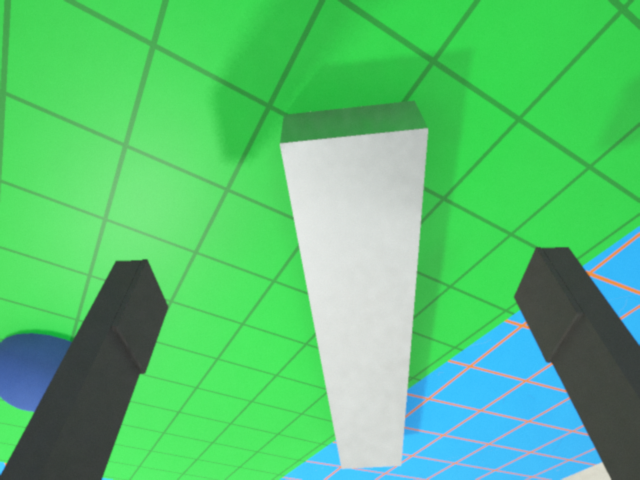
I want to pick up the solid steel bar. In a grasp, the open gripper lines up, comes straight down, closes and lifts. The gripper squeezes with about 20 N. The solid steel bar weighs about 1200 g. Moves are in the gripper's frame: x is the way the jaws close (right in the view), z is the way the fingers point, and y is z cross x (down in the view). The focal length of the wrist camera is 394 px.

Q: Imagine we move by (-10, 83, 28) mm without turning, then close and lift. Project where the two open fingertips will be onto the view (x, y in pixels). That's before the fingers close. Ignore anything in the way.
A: (207, 360) and (422, 354)

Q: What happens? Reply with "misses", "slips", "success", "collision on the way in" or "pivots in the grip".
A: success
